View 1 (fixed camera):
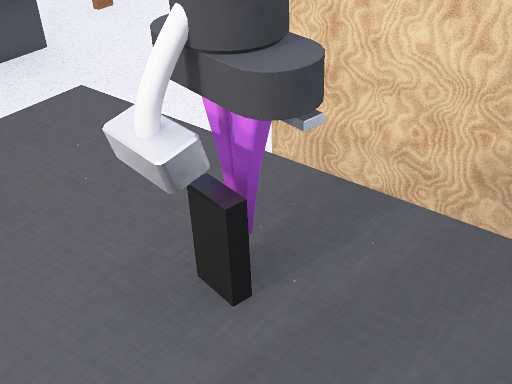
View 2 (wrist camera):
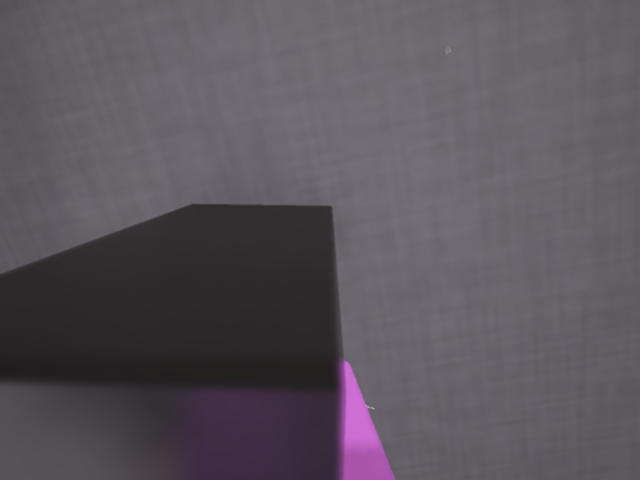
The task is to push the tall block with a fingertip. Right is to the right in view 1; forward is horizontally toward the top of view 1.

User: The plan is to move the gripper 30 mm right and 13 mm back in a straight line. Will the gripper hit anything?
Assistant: No.
